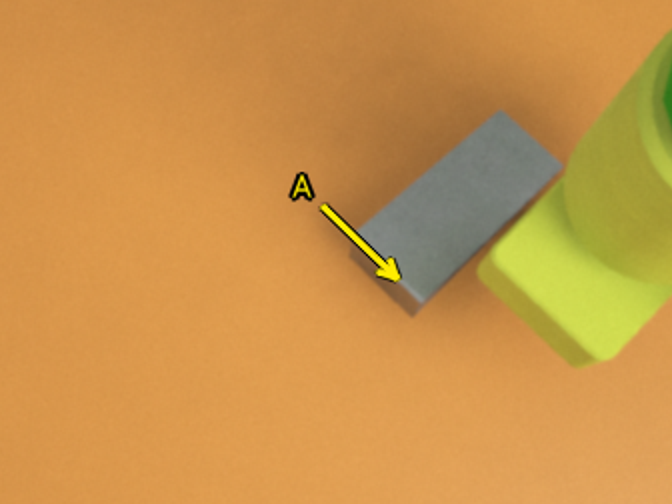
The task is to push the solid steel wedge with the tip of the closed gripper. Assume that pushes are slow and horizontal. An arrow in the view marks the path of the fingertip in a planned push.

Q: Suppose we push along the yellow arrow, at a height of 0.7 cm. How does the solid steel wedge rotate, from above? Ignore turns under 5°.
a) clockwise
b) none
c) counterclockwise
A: c
